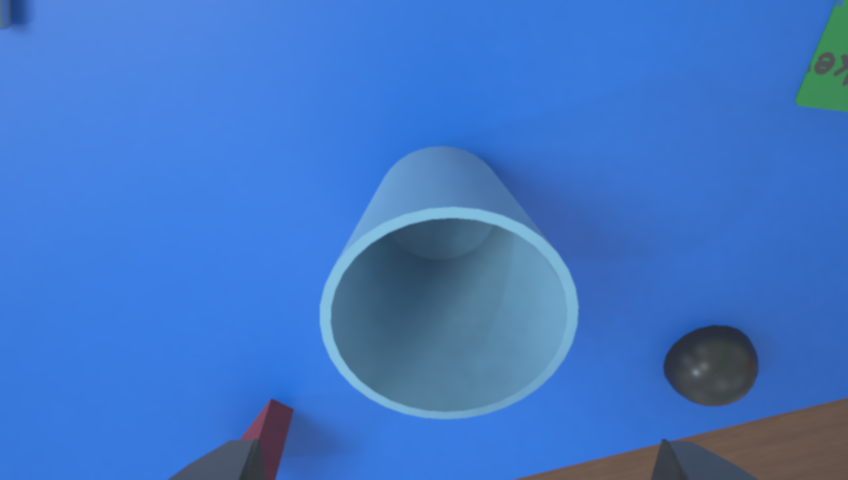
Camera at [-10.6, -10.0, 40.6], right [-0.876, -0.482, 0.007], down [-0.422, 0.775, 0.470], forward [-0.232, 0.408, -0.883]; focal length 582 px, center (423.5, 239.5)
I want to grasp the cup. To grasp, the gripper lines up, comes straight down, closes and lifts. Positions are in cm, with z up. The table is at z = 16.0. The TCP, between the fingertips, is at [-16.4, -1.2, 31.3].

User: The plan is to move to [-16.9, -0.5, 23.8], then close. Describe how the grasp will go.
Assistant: It's held firmly, and lifts cleanly.
